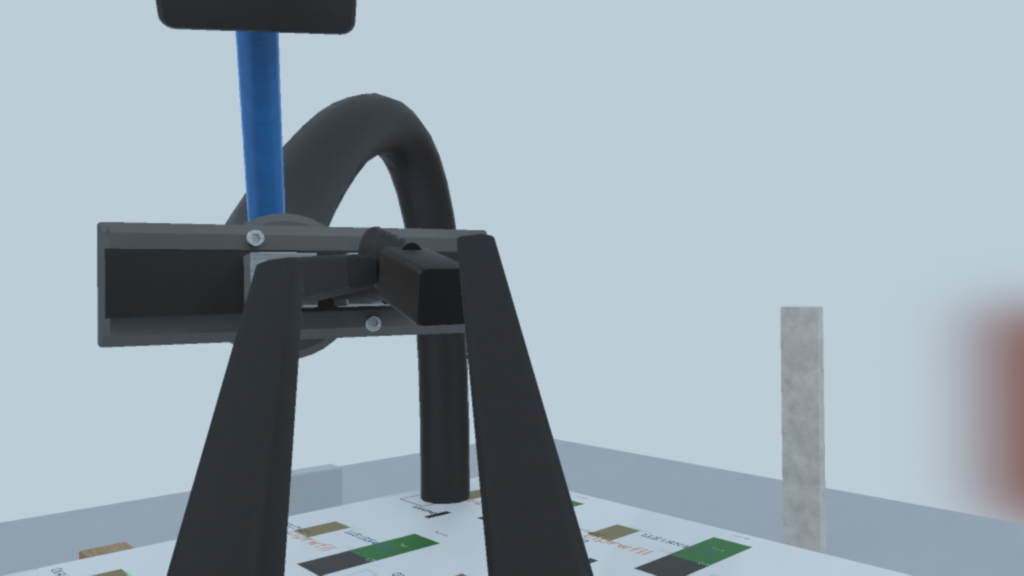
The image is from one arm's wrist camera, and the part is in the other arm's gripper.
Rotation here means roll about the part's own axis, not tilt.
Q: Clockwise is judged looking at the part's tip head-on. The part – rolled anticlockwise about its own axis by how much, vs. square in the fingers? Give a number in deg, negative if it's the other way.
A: 0
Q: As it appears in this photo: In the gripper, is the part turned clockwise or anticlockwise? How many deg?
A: 0 degrees
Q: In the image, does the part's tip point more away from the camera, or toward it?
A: Toward
